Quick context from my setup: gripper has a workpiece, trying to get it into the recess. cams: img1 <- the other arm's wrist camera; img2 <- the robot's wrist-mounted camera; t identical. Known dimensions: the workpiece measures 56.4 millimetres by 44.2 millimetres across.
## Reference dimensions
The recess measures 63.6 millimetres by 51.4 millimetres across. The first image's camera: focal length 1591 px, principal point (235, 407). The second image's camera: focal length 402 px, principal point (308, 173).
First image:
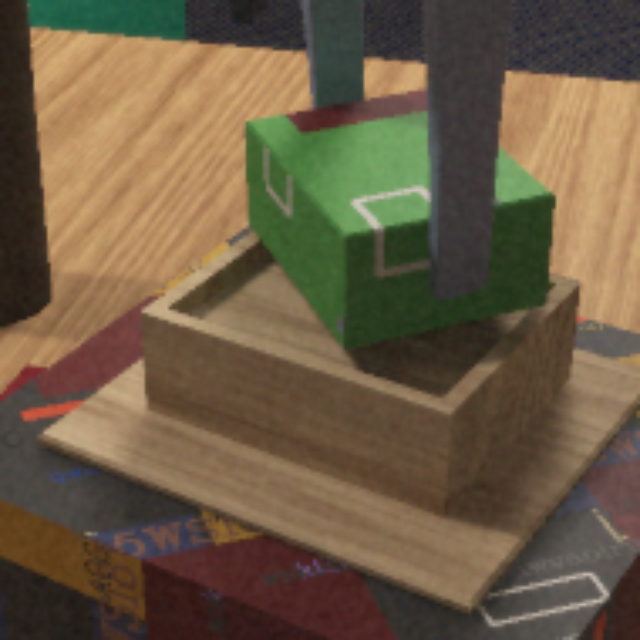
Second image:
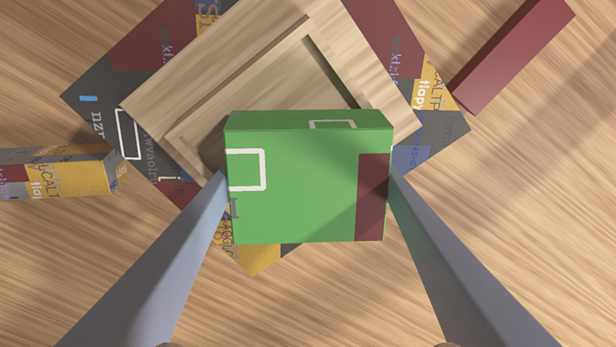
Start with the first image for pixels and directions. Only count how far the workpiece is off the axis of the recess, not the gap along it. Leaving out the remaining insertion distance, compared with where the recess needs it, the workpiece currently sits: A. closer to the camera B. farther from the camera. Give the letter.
B

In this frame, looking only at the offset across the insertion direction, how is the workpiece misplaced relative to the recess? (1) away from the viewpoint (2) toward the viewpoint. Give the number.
1

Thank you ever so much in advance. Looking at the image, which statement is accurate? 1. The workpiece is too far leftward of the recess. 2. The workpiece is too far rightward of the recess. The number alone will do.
2

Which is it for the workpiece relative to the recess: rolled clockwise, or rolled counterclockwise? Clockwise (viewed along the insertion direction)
Clockwise

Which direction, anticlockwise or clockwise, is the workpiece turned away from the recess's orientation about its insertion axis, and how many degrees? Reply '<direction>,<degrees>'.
clockwise,37

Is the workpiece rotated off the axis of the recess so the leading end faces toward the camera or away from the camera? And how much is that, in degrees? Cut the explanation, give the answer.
Away, 1°

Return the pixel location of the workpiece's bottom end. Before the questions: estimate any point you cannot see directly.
(390, 264)

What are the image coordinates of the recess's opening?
(363, 296)

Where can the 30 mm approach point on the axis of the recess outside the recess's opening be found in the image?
(367, 163)

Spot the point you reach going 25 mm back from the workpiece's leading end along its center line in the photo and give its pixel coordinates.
(392, 157)

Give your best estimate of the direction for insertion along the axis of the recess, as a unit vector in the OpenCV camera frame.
[0.02, 0.83, 0.55]

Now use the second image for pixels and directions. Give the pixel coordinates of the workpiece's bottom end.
(305, 162)

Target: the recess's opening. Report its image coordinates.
(283, 139)

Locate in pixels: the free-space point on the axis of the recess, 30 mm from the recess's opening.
(283, 170)

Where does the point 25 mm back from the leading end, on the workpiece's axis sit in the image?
(309, 189)

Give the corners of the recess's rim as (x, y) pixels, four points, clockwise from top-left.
(178, 138), (308, 33), (384, 140), (262, 225)

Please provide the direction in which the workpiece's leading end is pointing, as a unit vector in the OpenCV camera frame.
[-0.05, -0.40, 0.91]

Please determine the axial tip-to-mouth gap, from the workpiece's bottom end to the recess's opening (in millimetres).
0.9 mm

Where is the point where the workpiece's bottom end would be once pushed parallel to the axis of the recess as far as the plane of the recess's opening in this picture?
(305, 161)

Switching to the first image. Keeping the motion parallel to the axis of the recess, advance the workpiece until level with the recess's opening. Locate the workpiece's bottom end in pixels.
(389, 268)

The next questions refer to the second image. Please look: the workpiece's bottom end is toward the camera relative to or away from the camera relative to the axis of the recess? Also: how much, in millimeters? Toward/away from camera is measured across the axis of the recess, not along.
Away, 10.6 mm

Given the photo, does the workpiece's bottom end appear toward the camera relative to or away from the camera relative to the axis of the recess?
Away
